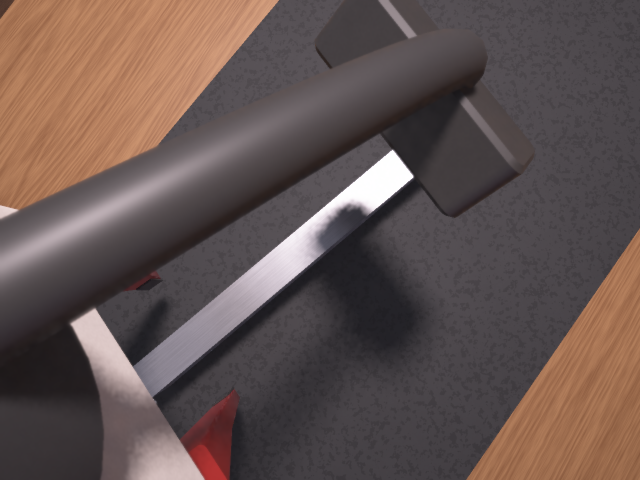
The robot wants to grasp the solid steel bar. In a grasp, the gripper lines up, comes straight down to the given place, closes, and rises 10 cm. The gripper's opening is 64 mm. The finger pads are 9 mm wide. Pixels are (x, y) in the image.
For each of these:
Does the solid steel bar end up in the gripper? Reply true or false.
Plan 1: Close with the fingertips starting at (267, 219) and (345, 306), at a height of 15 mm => true
